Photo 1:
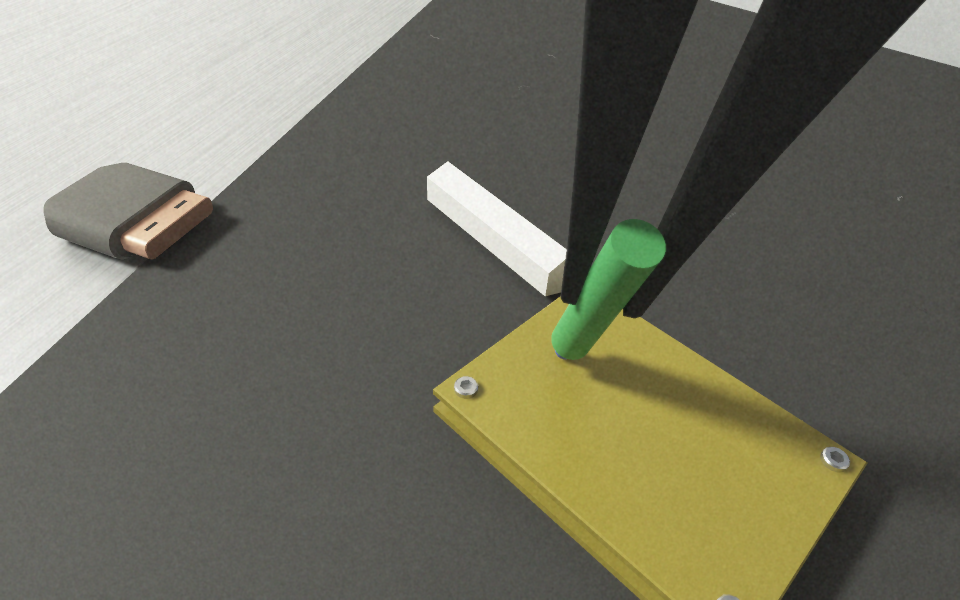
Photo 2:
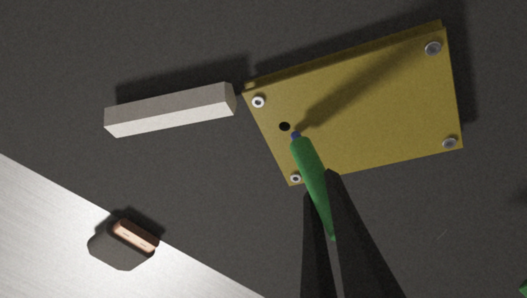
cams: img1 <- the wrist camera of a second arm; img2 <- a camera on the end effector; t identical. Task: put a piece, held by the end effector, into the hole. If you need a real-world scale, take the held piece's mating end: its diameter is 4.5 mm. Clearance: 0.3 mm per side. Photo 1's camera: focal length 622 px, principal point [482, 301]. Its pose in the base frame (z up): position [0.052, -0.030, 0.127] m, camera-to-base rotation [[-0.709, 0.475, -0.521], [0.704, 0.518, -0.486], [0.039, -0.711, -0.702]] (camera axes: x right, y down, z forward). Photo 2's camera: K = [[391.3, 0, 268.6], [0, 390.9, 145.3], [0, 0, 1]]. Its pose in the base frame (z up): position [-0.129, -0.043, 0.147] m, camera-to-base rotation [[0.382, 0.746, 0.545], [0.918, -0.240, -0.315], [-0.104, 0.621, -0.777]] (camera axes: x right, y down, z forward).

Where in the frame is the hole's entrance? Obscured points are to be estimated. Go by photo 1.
[564, 339]

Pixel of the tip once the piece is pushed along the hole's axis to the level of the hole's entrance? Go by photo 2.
[295, 132]

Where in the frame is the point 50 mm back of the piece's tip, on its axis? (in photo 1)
[632, 251]

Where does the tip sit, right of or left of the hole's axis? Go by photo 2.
Right

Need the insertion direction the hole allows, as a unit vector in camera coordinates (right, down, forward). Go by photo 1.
[-0.04, 0.71, 0.70]

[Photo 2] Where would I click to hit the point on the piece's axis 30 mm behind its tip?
[319, 183]

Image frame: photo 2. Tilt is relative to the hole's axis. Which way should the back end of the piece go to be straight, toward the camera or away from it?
Toward the camera, by 2°.

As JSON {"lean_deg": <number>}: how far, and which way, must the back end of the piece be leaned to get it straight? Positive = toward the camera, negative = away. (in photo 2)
{"lean_deg": 2}

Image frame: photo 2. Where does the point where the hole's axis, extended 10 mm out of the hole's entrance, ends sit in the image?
[282, 140]

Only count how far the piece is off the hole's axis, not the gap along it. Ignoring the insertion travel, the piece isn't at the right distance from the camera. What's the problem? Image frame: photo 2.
It's too far from the camera.

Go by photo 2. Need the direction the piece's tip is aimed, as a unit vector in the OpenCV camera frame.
[-0.25, -0.64, 0.72]

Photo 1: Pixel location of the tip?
[563, 351]

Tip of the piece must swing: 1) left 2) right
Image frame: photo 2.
2

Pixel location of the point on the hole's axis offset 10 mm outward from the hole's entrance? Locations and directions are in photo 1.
[569, 311]

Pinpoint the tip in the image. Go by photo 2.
[295, 134]

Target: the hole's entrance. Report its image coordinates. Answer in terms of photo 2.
[284, 126]

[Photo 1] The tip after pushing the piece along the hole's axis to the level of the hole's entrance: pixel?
[563, 355]

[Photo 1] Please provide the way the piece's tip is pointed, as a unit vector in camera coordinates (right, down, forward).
[-0.12, 0.42, 0.90]

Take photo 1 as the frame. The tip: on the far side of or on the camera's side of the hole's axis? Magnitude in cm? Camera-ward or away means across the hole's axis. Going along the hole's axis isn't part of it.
Camera's side, 0.55 cm
